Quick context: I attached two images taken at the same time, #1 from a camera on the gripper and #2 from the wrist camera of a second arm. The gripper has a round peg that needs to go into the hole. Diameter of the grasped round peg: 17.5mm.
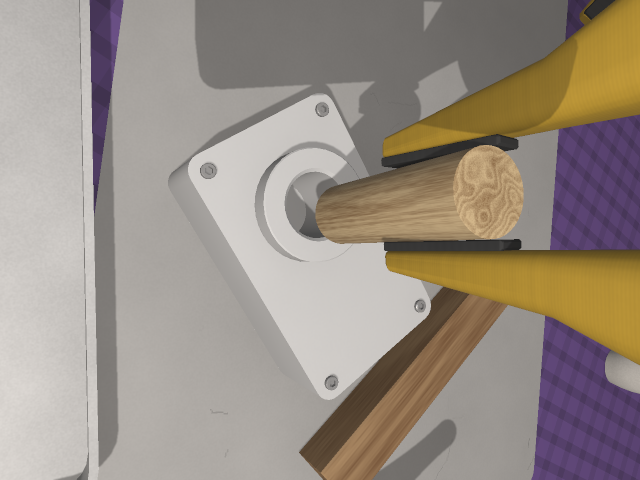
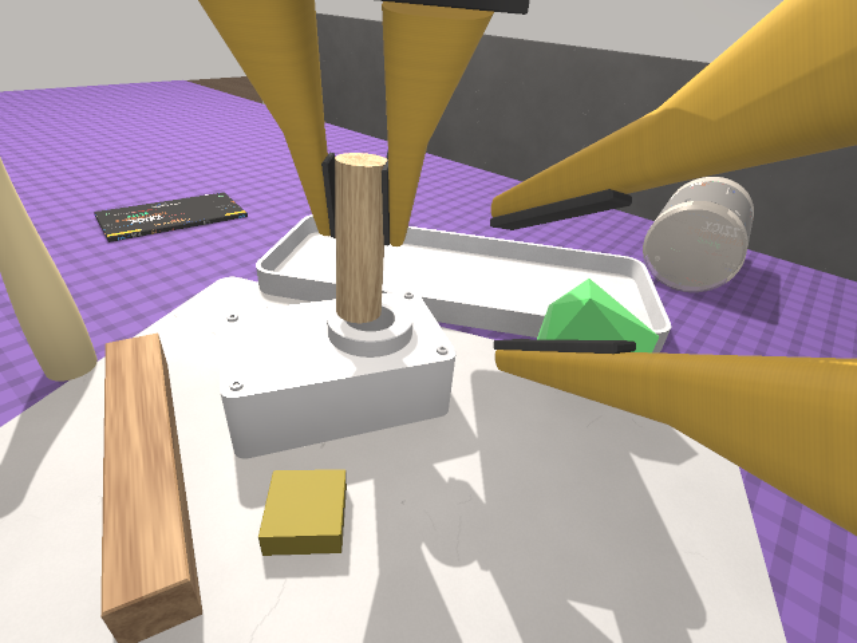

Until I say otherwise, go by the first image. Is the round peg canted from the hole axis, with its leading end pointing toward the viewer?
no
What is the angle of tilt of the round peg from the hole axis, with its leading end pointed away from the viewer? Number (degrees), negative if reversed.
3
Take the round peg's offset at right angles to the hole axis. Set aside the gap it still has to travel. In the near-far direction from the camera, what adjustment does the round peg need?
Move it nearer the camera.
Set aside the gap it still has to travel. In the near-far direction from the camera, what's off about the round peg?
It's too far from the camera.
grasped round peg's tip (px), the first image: [341, 214]
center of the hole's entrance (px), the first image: [318, 204]
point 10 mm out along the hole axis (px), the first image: [334, 202]
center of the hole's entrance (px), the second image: [370, 315]
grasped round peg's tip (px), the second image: [358, 311]
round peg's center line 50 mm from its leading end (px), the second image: [361, 184]
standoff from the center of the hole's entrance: 4.8 mm
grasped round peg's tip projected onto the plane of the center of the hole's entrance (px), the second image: [359, 321]
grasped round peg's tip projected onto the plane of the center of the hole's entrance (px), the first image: [333, 215]
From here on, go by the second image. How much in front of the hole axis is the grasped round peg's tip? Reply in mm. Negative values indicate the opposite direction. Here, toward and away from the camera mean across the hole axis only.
4.2
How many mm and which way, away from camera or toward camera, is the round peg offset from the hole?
4.2 mm toward the camera.
